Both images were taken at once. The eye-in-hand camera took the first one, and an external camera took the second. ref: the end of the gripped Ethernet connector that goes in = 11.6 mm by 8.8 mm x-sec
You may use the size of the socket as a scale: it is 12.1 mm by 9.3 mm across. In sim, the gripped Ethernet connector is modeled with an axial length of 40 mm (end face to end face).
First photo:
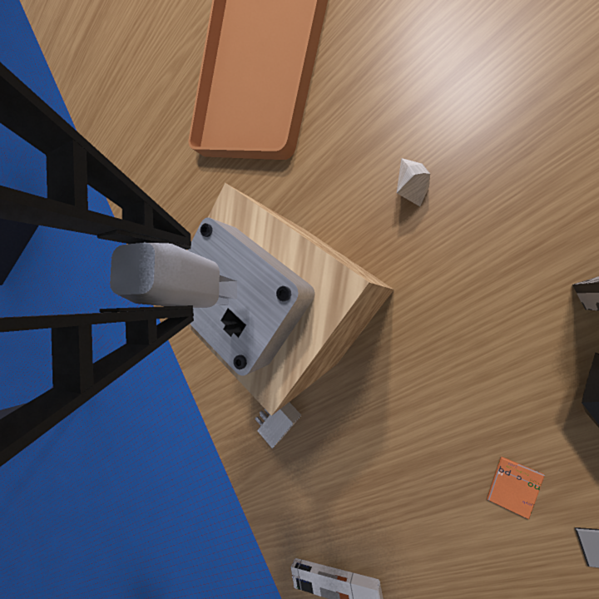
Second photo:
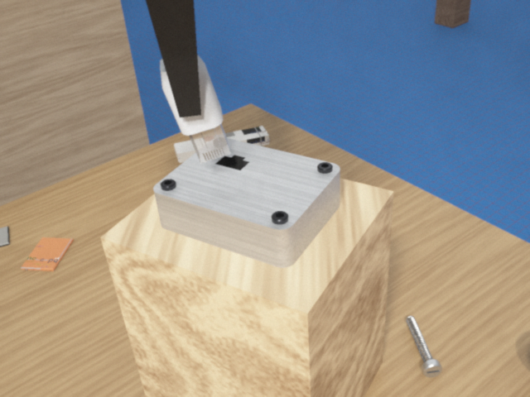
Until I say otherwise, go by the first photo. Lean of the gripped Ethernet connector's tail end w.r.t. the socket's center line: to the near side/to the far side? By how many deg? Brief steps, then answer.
Tip at [223, 290]
30 mm back along its center line: [163, 276]
If it were straight, that would be at [145, 287]
The difference has a component of 15.7 px to the near side
At about 2.55 px/mm, that's 15.7 / 2.55 = 6.2 mm
Its tail end leans asin(6.2 / 30) = 12° that way, so its tip points to the far side
Answer: near side, 12 degrees
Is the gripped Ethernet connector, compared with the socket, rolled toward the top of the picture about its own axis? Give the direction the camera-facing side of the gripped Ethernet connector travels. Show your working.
Across its tip, its midline runs from [222, 302] to [223, 278]
Matched to the socket, that would run from [216, 300] to [229, 281]
So it's rolled about 39° toward the top of the picture
Answer: yes
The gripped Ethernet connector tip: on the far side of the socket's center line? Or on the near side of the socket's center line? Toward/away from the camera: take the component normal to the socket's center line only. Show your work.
The first photo: tip at [223, 290], socket at [233, 322]
The second photo: tip at [215, 153], socket at [232, 162]
Let g be the gap along the axis, d the offset away from the first photo's camera, and s the offset downward in the first photo
s ≈ -13.0 mm
In the first photo it looks 2.2 mm out along the axis: 0.64 g + 0.77 d + 0.07 s = 2.2
In the second photo it looks 4.1 mm out along the axis: 0.86 g + 0.03 d + 0.52 s = 4.1
Solving: g = 12.9 mm, d = -6.6 mm
Answer: near side
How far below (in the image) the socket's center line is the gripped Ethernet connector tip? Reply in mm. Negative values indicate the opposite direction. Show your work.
Tip at [223, 290], socket at [233, 322]
Gap along the axis ≈ 12.7 mm
Pushed straight in, it lands at [244, 291]
Its miss has a component of 30.7 px toward the top of the picture
Scale that way ≈ 2.37 px/mm
Offset = 30.7 / 2.37 = 13.0 mm
Answer: -13.0
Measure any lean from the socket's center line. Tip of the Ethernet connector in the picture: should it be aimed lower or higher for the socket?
higher
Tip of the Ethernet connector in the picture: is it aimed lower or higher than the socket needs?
lower
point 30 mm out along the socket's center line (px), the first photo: [172, 330]
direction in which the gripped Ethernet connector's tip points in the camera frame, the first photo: [0.23, 0.09, 0.97]
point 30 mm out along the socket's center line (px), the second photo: [224, 93]
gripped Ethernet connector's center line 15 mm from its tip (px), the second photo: [201, 121]
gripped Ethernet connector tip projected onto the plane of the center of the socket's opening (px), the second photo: [218, 182]
